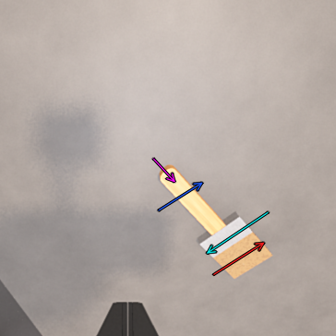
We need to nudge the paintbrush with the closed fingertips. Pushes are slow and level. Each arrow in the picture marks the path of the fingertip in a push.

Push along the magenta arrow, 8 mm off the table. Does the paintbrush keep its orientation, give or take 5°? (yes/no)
yes
